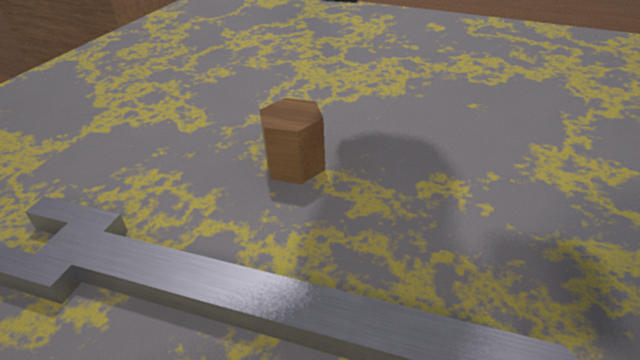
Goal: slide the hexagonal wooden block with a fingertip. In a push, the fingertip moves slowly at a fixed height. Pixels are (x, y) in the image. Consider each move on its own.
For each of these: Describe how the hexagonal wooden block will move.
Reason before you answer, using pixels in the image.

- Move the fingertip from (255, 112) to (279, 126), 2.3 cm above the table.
Center of mass: (293, 140)
The line of the push goes through the center of mass.
That leaves almost no lever to turn it.
Answer: It slides along with almost no turn.

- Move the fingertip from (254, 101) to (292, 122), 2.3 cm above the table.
Center of mass: (293, 140)
Looking along the push, its line passes 0.9 cm left of the center of mass.
Pushing on the left turns it clockwise.
Answer: It slides, and turns clockwise by about 30° (seen from above).

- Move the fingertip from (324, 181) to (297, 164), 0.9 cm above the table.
Center of mass: (293, 140)
Looking along the push, its line passes 0.6 cm left of the center of mass.
Pushing on the left turns it clockwise.
Answer: It slides, and turns clockwise by about 25° (seen from above).

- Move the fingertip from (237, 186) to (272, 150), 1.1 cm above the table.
Center of mass: (293, 140)
Looking along the push, its line passes 1.3 cm left of the center of mass.
Pushing on the left turns it clockwise.
Answer: It slides, and turns clockwise by about 20° (seen from above).
